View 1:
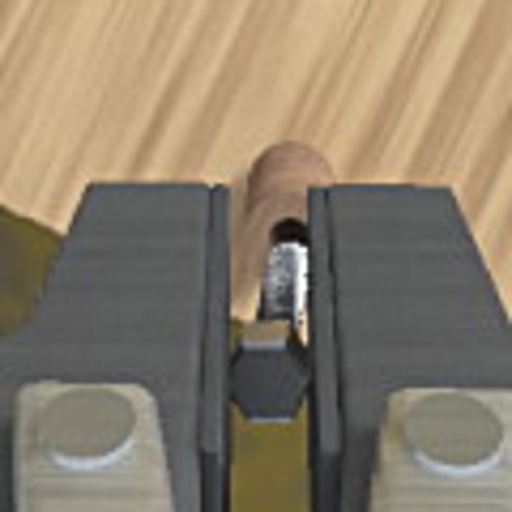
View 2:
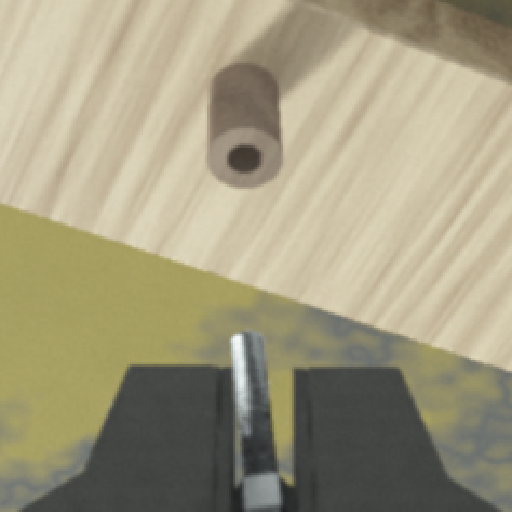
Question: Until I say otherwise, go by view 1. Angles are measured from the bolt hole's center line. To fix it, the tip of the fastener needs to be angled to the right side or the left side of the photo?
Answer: It needs to be angled to the left side.

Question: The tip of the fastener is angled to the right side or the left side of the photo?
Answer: It is angled to the right side.

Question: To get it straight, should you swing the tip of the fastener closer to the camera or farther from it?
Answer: closer

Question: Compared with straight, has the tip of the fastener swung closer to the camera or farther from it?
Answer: farther

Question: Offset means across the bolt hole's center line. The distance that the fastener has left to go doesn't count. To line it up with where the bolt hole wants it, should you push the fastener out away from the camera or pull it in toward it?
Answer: Push out

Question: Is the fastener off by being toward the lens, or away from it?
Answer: Toward the lens, 6.1 mm.
